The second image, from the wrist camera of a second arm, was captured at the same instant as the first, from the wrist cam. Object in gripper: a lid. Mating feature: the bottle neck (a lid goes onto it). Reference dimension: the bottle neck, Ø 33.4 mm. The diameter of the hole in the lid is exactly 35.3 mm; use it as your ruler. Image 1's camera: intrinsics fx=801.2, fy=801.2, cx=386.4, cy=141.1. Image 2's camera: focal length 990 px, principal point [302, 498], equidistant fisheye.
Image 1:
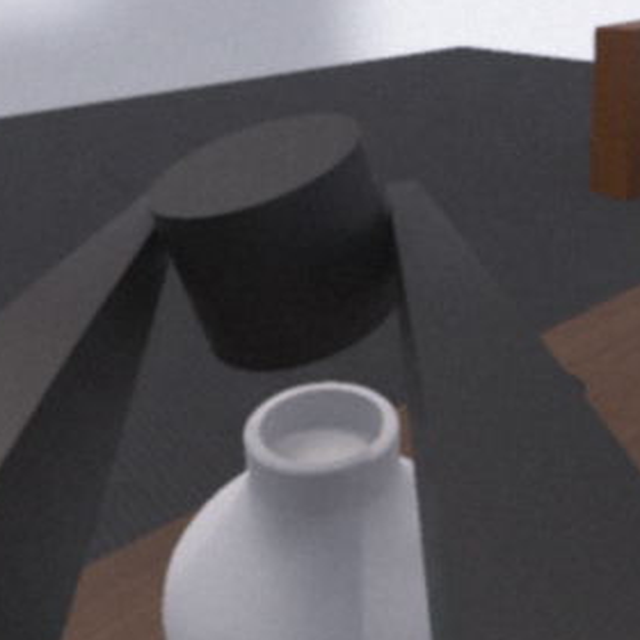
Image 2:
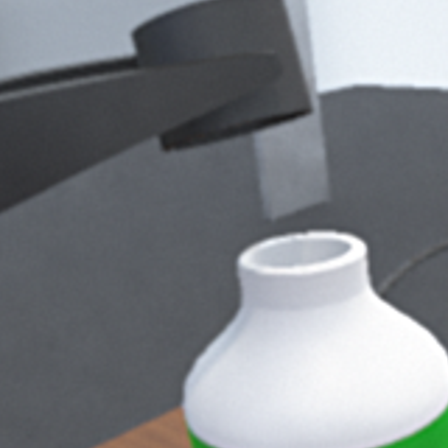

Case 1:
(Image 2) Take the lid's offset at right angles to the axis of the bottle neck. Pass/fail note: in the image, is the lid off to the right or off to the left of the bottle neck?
Off to the left

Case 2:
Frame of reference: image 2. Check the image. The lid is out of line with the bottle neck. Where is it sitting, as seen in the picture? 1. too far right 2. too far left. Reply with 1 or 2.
2

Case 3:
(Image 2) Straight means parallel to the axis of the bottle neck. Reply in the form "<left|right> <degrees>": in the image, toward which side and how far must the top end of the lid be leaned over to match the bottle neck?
right 7

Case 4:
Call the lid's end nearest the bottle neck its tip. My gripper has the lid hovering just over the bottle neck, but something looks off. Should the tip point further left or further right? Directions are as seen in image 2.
Further left.

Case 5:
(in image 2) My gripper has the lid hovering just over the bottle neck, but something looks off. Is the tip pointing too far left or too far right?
Too far right.

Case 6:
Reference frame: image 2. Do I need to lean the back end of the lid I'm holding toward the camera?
Yes.

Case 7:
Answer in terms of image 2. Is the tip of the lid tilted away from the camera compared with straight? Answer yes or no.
no

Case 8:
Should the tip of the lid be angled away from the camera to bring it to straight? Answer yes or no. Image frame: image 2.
yes
